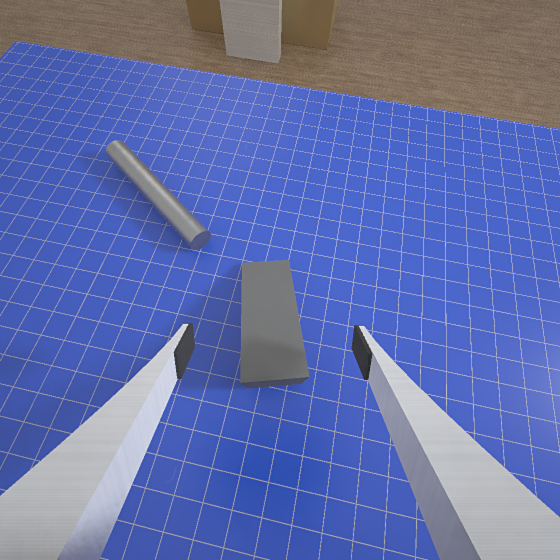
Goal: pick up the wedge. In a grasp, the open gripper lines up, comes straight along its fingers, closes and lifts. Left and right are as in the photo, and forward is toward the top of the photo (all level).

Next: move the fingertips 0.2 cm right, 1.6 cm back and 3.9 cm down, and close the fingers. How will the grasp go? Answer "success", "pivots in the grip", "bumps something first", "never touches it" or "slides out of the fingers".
success

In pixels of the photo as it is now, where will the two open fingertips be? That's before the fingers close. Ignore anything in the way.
[211, 377] and [343, 378]

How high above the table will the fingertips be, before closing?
1.4 cm

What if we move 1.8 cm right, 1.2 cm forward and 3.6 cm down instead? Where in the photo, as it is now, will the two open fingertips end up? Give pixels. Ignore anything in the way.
[241, 329] and [366, 330]

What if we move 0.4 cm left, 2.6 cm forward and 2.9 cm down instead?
[203, 303] and [329, 304]
